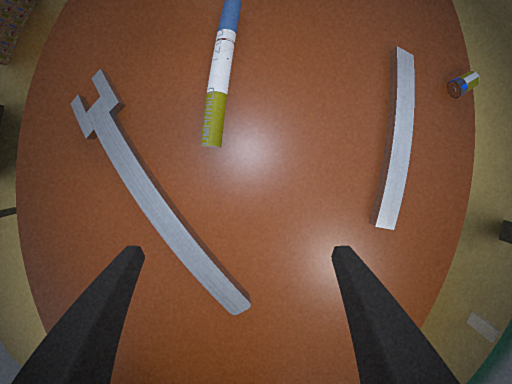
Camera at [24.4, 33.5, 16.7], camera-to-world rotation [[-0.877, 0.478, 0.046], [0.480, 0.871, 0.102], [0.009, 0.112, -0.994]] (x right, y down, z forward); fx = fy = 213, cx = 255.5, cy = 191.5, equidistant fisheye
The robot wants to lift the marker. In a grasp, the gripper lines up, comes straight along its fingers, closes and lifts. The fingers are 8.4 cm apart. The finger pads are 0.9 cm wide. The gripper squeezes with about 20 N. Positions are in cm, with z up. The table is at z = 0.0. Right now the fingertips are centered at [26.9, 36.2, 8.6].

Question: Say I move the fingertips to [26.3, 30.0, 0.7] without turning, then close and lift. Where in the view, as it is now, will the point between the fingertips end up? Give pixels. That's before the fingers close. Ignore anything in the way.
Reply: [211, 140]

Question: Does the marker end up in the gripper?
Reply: Yes

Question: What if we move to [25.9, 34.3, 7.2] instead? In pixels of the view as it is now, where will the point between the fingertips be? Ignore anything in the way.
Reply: [234, 200]

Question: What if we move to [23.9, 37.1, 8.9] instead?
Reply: [309, 243]
